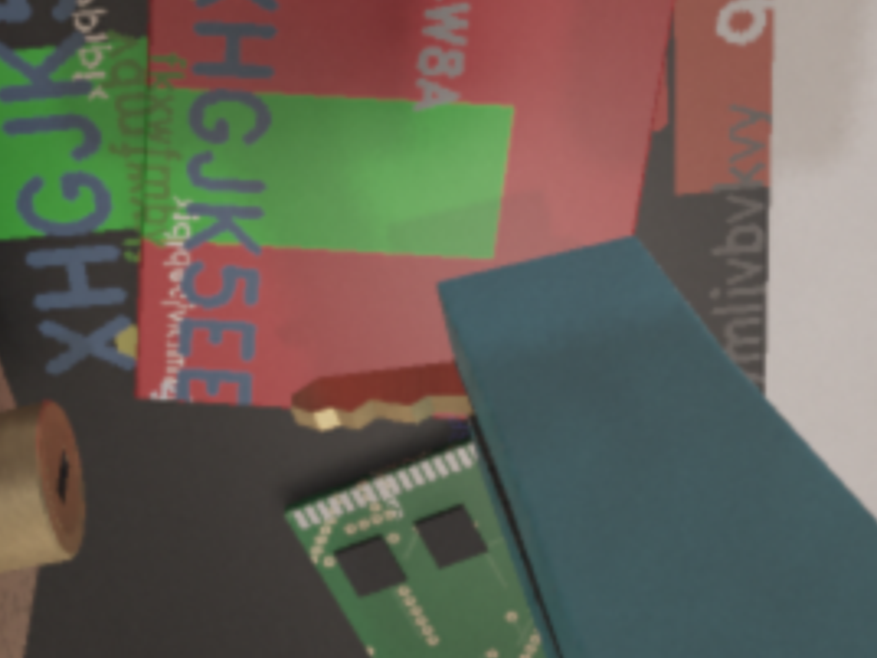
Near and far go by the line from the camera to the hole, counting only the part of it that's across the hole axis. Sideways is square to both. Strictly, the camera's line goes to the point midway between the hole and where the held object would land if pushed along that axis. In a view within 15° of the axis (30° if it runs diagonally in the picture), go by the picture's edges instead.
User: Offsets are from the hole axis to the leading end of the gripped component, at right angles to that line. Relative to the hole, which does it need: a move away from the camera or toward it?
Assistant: toward
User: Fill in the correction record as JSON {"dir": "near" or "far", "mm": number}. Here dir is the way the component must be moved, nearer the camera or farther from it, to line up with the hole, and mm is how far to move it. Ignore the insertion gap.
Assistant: {"dir": "near", "mm": 3}
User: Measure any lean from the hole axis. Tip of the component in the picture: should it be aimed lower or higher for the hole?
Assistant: lower
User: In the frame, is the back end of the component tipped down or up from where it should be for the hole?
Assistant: down
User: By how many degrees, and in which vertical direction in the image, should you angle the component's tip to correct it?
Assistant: 5° down
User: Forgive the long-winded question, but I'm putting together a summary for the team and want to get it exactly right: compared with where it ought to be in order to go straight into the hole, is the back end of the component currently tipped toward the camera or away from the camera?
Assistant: Toward
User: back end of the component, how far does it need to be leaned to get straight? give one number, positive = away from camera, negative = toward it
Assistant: +11°
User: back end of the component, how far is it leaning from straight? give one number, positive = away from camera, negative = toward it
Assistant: -11°
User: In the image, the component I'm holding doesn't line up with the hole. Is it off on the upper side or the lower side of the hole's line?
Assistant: upper
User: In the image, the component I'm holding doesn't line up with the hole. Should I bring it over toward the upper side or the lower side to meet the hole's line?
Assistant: lower
